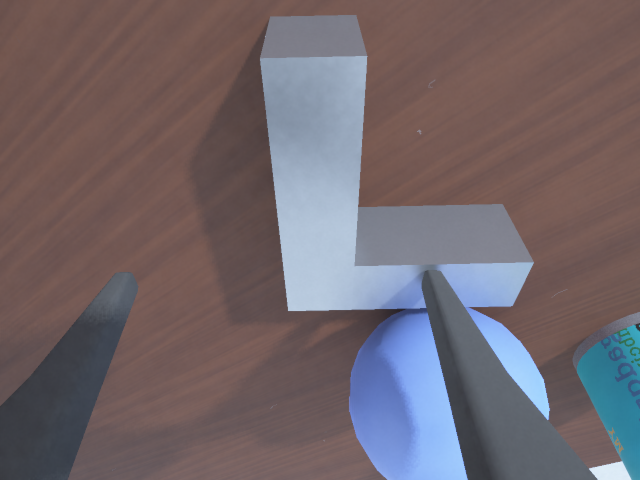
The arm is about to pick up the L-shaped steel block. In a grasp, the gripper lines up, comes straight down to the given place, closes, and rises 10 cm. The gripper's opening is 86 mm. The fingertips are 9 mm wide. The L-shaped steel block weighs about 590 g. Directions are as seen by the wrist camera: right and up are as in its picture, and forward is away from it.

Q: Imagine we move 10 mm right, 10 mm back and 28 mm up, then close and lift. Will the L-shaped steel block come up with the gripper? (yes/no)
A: yes

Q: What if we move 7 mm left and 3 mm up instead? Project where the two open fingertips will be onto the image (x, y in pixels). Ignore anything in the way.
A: (110, 270) and (398, 268)

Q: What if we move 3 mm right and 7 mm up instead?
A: (146, 256) and (433, 254)
